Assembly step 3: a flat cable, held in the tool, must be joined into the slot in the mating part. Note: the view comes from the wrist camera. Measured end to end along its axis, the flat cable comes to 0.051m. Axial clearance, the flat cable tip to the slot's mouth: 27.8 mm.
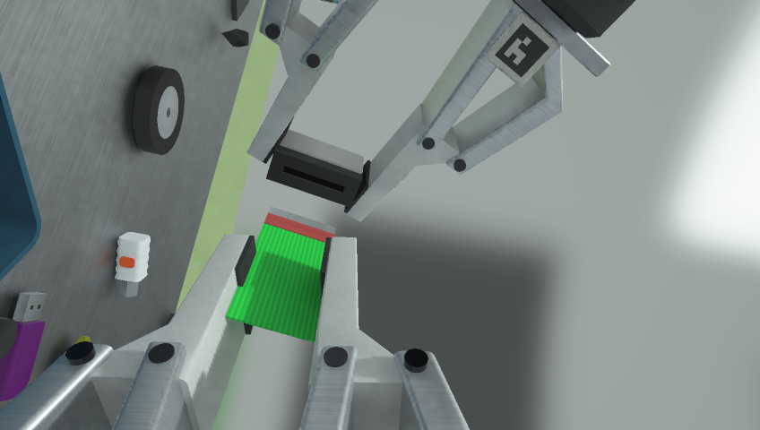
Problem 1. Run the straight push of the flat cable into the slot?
Yes. It's lined up and straight, so guide it straight in.

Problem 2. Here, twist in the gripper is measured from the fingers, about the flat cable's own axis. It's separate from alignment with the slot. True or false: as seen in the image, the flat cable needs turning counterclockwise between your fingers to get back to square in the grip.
True

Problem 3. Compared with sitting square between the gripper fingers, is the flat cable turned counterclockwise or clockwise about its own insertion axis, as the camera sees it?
Clockwise

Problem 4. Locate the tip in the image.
(303,218)

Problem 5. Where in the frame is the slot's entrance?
(313,179)

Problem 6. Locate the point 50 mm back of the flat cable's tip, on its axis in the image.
(272,328)

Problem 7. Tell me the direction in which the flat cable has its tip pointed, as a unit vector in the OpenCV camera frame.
[0.00, -0.51, 0.86]

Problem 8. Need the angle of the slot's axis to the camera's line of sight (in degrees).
28 deg

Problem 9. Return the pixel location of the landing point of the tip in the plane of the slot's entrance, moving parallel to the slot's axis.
(313,180)

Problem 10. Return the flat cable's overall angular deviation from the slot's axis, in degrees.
0 deg
